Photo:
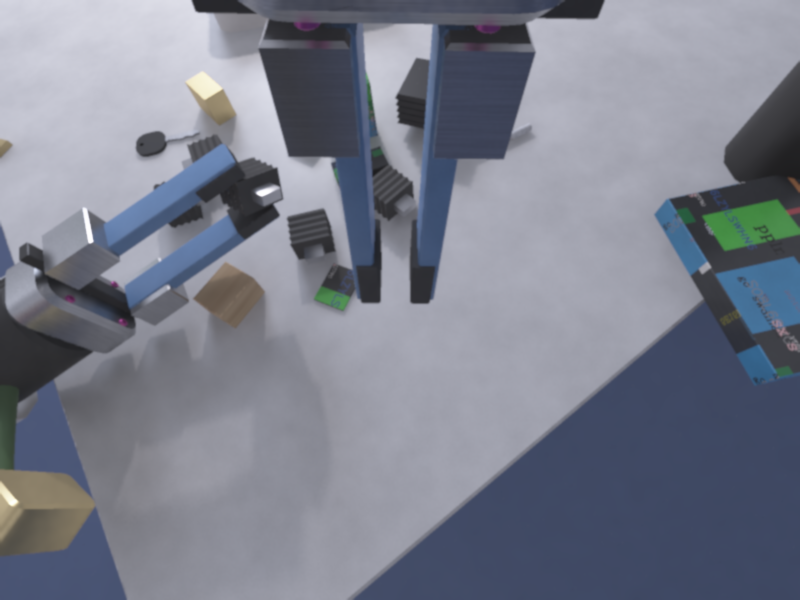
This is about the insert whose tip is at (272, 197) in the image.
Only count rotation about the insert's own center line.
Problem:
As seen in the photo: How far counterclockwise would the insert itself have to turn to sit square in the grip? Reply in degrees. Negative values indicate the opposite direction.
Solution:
+28
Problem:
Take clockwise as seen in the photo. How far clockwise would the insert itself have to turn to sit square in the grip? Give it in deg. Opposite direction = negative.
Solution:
-28
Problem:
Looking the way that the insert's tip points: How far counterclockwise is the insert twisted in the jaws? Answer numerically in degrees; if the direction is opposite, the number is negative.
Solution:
+28
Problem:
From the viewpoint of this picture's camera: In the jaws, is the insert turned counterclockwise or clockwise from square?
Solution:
Clockwise
